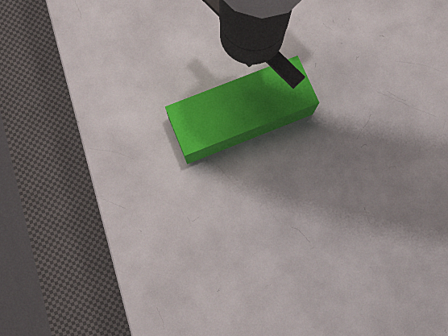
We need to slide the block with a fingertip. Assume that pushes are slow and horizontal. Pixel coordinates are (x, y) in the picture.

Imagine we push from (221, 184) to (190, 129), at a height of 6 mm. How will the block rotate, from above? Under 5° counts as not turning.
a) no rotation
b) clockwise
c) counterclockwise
b
